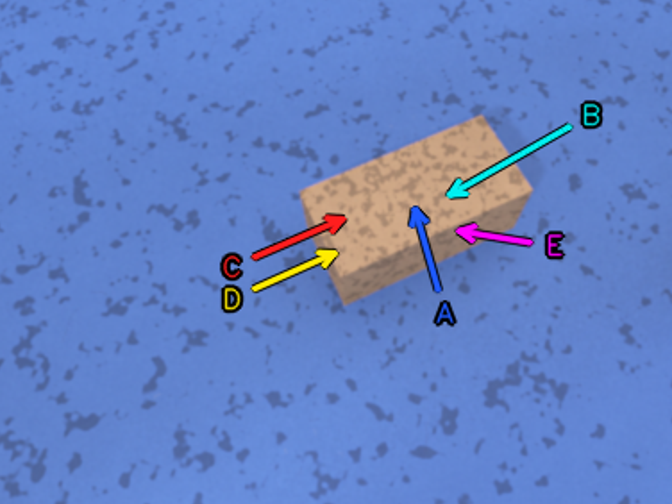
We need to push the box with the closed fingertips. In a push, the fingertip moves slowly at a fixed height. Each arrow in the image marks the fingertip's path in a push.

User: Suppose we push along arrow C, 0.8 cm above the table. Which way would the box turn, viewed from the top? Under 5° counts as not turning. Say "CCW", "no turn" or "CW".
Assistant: CW

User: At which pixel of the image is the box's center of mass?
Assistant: [413, 210]

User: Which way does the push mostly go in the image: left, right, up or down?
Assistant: right
